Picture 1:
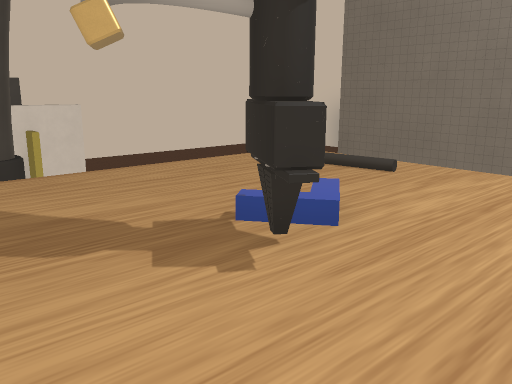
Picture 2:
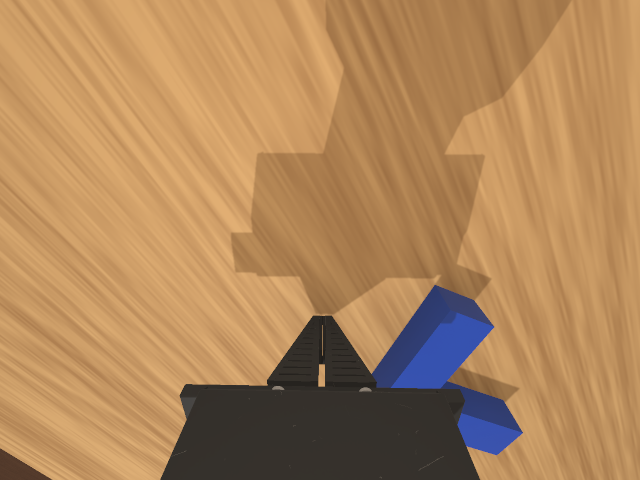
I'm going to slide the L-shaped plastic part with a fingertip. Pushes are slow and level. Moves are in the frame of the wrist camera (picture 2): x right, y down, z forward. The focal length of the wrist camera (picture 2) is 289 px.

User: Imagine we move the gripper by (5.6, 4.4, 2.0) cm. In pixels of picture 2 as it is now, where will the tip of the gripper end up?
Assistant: (408, 382)

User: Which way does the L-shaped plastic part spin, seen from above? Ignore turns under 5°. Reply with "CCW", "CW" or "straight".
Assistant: CCW

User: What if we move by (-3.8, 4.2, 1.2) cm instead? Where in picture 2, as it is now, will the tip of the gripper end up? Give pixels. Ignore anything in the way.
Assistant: (260, 385)

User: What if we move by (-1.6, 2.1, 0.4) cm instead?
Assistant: (295, 355)

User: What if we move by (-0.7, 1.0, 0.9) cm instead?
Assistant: (310, 335)

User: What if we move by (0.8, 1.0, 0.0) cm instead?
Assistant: (335, 340)
